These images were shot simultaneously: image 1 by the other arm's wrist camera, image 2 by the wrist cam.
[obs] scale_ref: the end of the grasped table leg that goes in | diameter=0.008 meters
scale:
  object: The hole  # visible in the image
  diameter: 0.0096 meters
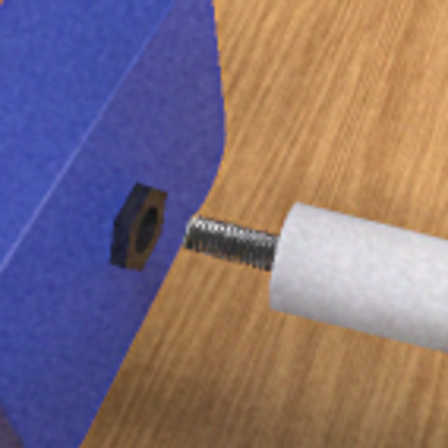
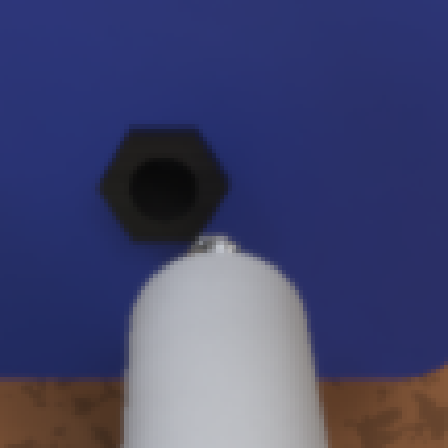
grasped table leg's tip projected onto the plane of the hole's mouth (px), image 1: (167, 225)
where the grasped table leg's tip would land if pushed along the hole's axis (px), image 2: (215, 246)
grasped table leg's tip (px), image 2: (214, 261)
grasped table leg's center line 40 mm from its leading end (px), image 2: (223, 419)
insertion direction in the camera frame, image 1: [-0.94, -0.23, 0.25]
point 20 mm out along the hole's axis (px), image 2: (151, 249)

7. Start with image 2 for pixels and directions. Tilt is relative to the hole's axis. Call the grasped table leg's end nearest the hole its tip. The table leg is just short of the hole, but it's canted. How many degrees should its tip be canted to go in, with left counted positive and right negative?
-3°

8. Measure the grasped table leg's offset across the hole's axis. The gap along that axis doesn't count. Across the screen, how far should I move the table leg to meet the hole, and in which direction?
8 mm to the left
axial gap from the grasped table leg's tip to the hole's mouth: 5 mm
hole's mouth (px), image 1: (147, 229)

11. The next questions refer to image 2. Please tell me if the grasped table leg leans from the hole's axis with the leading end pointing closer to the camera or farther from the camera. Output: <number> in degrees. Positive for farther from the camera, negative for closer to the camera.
1

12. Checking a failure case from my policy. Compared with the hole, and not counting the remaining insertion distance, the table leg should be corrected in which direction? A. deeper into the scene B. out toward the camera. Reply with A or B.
B

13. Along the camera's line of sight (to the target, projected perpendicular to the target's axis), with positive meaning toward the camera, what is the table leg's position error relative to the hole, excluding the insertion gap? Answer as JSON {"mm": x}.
{"mm": -8}
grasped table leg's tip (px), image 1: (189, 231)
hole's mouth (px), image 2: (163, 189)

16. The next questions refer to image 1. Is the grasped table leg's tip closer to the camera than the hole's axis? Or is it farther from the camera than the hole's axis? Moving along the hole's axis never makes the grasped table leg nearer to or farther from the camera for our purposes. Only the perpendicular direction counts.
farther

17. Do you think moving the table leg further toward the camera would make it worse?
No

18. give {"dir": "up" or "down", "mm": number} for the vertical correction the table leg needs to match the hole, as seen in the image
{"dir": "down", "mm": 2}
